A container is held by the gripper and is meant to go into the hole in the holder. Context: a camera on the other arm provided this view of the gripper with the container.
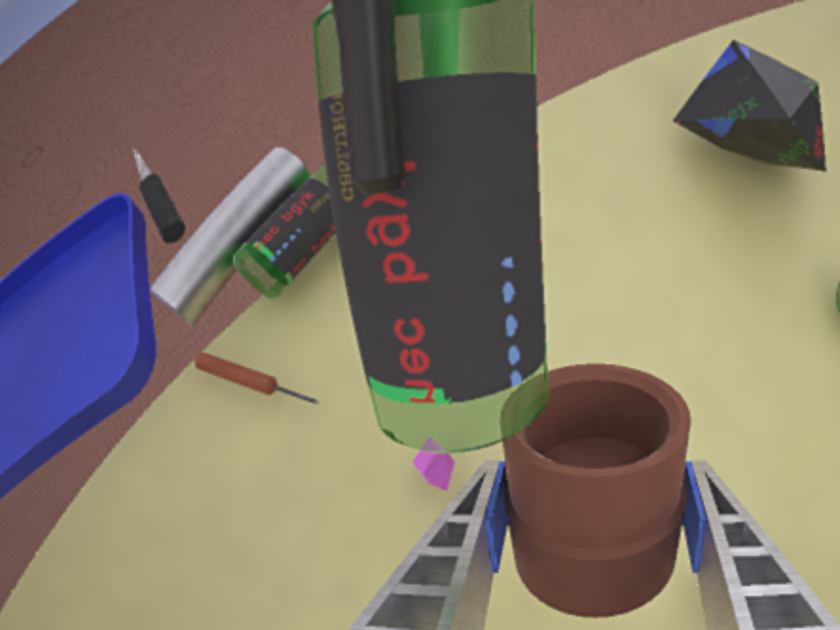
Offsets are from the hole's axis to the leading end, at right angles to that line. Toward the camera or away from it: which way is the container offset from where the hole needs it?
Toward
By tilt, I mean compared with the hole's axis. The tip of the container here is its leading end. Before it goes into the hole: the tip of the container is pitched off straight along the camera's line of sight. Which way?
Toward the lens
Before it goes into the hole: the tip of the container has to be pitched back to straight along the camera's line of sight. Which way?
Away from the lens
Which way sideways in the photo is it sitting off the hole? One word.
left
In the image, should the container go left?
No
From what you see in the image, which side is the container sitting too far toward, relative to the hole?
The left
